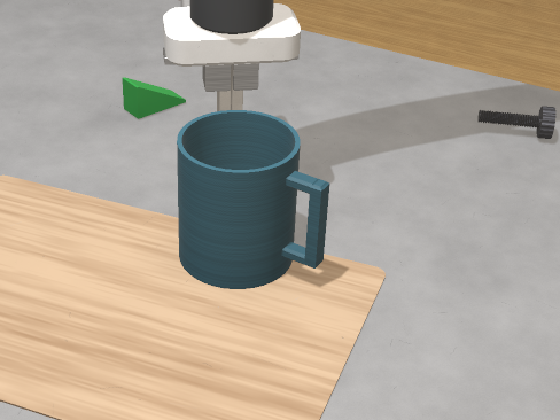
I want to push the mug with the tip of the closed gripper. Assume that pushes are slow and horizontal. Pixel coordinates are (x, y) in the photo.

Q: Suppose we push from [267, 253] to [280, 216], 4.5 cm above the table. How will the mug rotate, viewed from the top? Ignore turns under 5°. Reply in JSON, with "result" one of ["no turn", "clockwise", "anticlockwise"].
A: {"result": "anticlockwise"}
